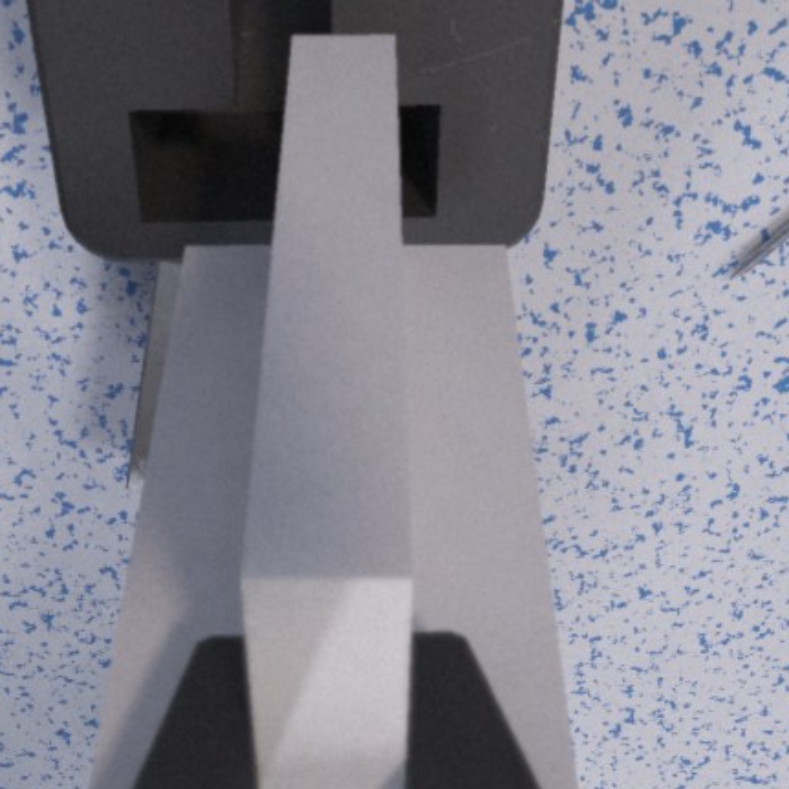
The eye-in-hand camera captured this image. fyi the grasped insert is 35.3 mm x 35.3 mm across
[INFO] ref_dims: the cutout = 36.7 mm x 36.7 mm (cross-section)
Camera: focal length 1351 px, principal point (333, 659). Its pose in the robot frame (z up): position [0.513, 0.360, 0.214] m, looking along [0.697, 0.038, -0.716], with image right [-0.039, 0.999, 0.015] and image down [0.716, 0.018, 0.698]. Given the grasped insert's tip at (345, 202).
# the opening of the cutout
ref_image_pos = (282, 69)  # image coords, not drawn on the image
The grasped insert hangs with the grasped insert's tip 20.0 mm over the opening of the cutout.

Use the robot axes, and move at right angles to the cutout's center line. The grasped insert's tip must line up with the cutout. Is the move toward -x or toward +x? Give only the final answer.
-x
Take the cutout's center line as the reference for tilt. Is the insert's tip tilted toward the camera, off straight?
Yes.
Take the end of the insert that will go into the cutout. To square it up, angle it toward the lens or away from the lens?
Away from the lens
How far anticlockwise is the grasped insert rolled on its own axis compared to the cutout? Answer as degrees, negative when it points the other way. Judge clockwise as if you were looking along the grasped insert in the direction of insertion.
0
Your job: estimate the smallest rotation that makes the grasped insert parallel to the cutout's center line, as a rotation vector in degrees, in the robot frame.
[-2, -3, 0]
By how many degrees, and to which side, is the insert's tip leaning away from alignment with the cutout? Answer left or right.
2 degrees, right
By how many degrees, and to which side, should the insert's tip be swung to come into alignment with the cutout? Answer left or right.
2 degrees, left
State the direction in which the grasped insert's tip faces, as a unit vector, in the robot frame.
[-0.05, 0.03, -1.00]
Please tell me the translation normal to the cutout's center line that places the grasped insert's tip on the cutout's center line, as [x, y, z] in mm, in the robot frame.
[-6.3, -7.0, 0.0]
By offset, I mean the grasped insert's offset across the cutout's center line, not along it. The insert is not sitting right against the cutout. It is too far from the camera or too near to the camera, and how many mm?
Too far from the camera, by 7 mm.
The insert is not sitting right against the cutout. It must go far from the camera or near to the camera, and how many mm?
Near to the camera, by 7 mm.
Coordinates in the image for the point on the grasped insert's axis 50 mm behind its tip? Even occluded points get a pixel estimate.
(337, 505)
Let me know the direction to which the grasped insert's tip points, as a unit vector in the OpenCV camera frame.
[0.02, -0.73, 0.68]
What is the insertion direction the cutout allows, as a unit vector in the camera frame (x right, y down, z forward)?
[-0.01, -0.70, 0.72]
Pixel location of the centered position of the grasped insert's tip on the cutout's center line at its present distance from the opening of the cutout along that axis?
(280, 143)
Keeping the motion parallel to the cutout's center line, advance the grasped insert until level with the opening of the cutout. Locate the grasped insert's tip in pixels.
(341, 126)
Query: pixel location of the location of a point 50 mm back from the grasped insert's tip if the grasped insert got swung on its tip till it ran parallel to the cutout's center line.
(358, 483)
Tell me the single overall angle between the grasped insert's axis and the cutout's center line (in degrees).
3 degrees
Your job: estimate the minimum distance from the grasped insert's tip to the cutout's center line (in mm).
9 mm
